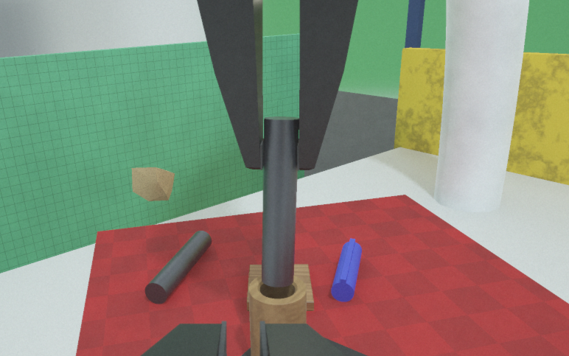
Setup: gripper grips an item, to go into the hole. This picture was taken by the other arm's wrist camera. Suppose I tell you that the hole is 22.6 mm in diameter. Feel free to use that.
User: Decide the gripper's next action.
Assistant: Swing the item's top 7° closer to the camera, pivoting on its tip. Shift the item 1 mm closer to the camera. Then slide it straight in.

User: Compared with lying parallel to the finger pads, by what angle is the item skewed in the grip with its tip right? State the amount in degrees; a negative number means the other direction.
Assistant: -1

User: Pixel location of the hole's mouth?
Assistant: [277, 287]

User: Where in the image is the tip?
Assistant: [277, 280]

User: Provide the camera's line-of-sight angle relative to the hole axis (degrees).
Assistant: 57°

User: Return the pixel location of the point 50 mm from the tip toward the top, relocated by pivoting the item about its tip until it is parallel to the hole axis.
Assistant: [276, 207]
